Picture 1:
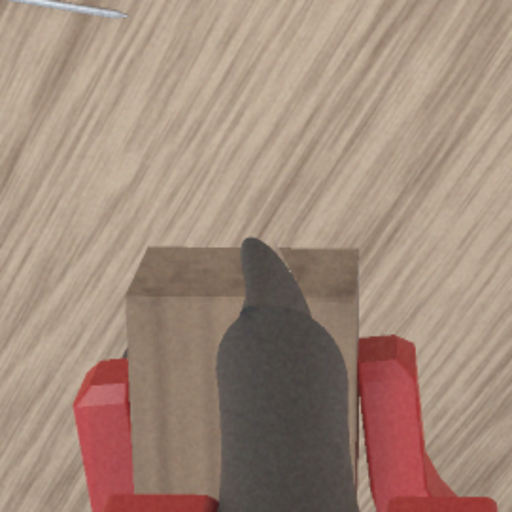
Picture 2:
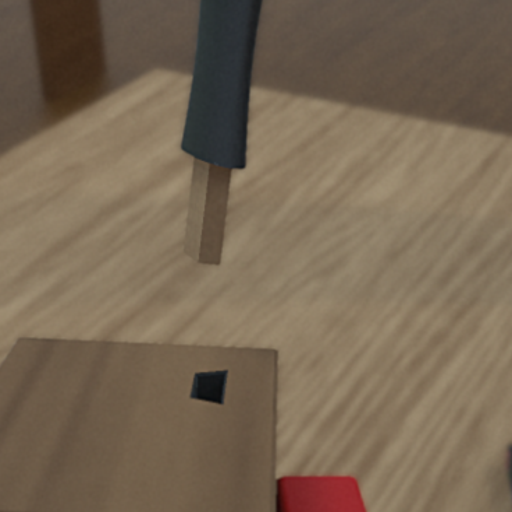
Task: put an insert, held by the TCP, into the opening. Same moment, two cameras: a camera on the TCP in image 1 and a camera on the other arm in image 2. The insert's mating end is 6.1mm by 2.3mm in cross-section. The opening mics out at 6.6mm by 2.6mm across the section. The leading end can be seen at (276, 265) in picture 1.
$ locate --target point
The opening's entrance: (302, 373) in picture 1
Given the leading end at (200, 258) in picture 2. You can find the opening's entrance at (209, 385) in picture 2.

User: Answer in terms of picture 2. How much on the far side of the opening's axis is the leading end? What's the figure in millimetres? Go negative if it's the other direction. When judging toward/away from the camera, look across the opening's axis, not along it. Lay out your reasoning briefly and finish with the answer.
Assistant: Picture 2: leading end at (200, 258), opening at (209, 385)
Picture 1: leading end at (276, 265), opening at (302, 373)
Let g be the gap along the axis, d the offset away from picture 2's camera, and s the offset to the right in picture 2
s ≈ -1.0 mm
In picture 2 it looks 13.4 mm out along the axis: 0.9 g + 0.43 d = 13.4
In picture 1 it looks -11.4 mm out along the axis: 0.46 g - 0.87 d - 0.18 s = -11.4
Solving: g = 6.8 mm, d = 16.9 mm
So: 16.9
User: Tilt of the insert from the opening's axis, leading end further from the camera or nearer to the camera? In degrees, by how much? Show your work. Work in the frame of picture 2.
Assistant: If it were straight, the insert would be seen about 71° from end-on
It's seen about 76° from end-on
Its tail end leans 76 - 71 = 5° further from the camera, so its leading end points nearer to the camera
So: Nearer, 5 deg
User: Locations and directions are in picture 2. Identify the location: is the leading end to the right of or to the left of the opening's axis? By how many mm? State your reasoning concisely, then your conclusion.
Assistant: Leading end at (200, 258), opening at (209, 385)
Gap along the axis ≈ 6.7 mm
Pushed straight in, it lands at (199, 317)
Its miss has a component of 10.0 px to the left
Scale that way ≈ 9.86 px/mm
Offset = 10.0 / 9.86 = 1.0 mm
So: Left, 1.0 mm
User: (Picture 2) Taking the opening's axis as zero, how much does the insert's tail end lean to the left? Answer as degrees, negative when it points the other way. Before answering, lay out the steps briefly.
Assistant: Leading end at (200, 258)
20 mm back along its center line: (221, 73)
If it were straight, that would be at (201, 73)
The difference has a component of 20.1 px to the right
At about 9.59 px/mm, that's 20.1 / 9.59 = 2.1 mm
Its tail end leans asin(2.1 / 20) = 6° that way, so its leading end points to the left
So: -6
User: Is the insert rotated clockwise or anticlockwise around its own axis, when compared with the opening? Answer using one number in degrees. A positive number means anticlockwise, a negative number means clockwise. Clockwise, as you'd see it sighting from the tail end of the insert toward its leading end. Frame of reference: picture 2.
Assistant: 26
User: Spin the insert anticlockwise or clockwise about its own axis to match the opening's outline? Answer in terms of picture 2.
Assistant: Clockwise
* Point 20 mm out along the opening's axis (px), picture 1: (290, 461)
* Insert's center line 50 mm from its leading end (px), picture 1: (287, 464)
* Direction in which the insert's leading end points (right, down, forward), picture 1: [-0.10, -0.18, 0.98]
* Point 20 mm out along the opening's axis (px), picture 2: (211, 176)
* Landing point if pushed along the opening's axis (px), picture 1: (281, 243)
